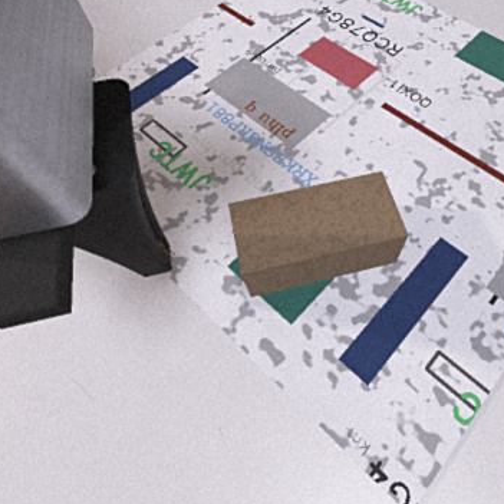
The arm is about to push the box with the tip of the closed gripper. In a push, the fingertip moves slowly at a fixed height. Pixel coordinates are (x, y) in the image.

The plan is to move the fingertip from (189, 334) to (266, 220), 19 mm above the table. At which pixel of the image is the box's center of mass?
(316, 234)

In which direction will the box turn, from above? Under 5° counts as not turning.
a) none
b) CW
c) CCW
b
